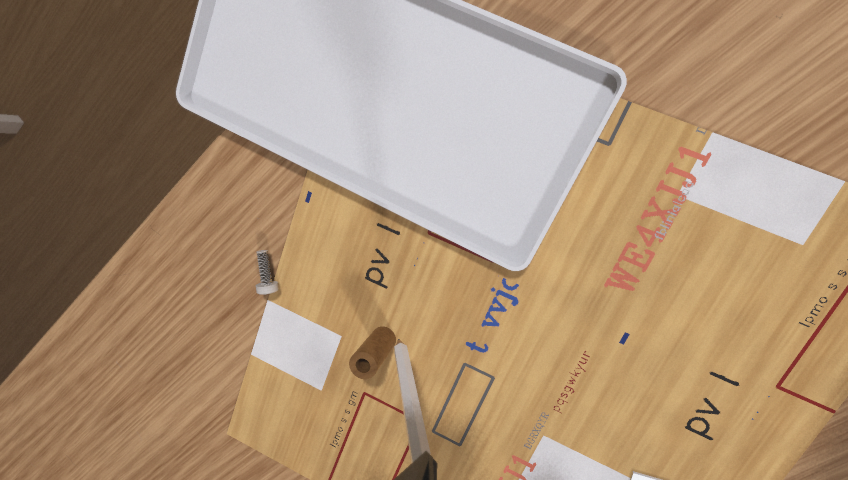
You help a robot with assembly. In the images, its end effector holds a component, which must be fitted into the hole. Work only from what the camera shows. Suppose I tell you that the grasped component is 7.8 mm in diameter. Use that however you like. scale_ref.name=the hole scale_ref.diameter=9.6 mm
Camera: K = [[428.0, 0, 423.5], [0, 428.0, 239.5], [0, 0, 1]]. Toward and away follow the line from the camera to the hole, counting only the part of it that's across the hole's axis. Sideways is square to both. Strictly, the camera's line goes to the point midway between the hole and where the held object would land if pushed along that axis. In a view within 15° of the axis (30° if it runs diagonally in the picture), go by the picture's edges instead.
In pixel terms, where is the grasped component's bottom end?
(398, 339)
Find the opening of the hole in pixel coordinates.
(362, 365)
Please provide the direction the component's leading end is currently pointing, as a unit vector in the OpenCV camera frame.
[-0.14, -0.21, 0.97]
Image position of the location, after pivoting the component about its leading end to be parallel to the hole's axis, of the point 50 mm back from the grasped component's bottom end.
(368, 383)
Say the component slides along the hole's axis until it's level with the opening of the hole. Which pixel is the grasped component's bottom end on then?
(402, 333)
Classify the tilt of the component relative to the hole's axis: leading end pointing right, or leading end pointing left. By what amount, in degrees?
Left, 18°
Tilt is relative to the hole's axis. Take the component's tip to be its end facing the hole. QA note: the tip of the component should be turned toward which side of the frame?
Right
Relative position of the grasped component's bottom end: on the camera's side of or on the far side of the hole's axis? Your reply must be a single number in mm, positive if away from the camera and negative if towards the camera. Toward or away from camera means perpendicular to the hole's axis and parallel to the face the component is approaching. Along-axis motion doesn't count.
-34
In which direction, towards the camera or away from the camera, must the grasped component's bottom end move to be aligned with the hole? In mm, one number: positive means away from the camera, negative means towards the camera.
34
